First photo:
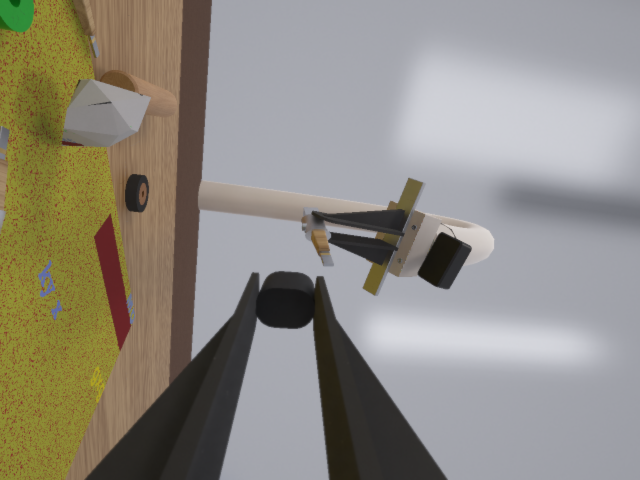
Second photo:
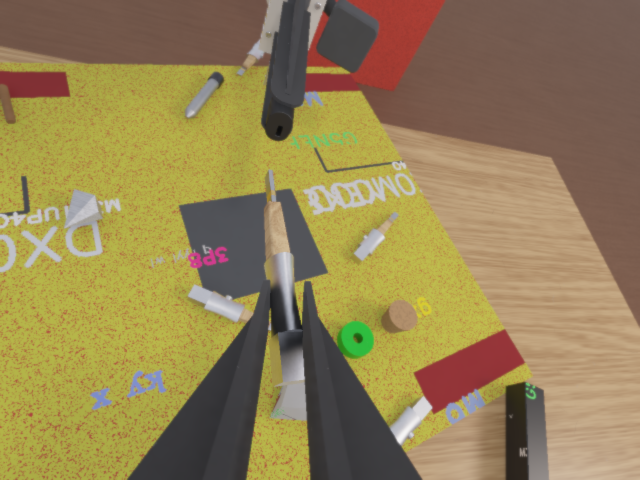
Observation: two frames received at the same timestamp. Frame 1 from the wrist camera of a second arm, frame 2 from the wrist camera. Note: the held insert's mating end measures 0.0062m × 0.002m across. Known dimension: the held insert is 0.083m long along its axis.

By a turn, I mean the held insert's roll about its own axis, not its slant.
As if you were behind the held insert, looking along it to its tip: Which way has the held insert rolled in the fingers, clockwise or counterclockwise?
Clockwise
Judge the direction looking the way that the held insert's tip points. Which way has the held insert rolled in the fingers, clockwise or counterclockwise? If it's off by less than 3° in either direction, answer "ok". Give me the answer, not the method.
Clockwise
